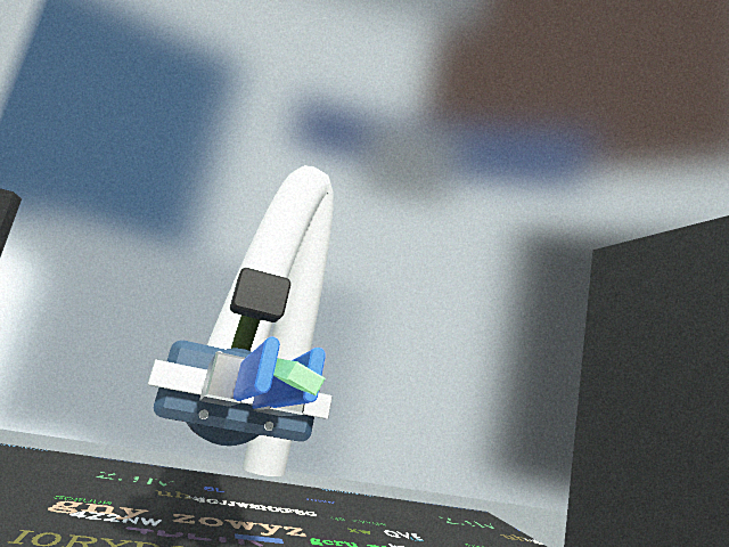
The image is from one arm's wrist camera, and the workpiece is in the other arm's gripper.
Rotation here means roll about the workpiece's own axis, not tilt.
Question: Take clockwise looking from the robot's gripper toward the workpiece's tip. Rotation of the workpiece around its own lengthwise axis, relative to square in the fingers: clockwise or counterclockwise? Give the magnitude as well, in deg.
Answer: counterclockwise, 17 deg

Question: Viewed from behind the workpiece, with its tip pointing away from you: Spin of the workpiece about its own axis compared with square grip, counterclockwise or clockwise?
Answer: counterclockwise
